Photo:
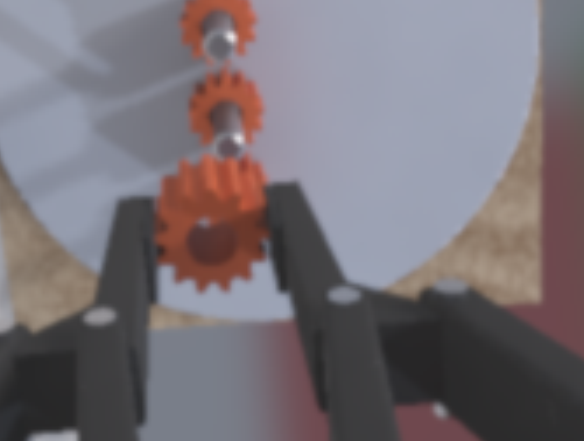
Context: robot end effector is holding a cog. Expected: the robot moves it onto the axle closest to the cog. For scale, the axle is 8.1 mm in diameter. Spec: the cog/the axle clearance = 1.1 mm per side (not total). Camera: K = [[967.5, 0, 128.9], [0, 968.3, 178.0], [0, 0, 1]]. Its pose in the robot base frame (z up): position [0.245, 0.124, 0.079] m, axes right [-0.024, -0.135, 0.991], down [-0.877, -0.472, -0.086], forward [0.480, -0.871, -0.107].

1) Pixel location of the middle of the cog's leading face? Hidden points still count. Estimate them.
[207, 202]
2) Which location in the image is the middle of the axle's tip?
[228, 148]
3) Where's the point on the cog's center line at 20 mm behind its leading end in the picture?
[211, 242]
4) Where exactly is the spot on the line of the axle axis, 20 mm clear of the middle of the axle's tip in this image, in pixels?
[230, 170]
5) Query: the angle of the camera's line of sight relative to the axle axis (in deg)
15 deg
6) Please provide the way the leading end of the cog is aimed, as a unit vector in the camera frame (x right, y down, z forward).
[0.03, -0.35, 0.93]
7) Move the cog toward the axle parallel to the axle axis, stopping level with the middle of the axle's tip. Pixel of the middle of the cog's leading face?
[207, 148]
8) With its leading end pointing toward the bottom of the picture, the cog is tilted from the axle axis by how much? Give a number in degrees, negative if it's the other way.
-4
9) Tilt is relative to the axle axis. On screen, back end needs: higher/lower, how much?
Higher, 4°
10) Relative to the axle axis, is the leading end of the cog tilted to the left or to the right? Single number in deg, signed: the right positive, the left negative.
-3
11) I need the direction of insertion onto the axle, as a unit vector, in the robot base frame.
[0.70, -0.71, 0.00]
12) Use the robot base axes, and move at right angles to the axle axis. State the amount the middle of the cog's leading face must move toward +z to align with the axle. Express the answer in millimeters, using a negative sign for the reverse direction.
5.2
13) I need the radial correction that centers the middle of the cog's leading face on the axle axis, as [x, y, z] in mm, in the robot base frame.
[-0.3, -0.3, 5.2]
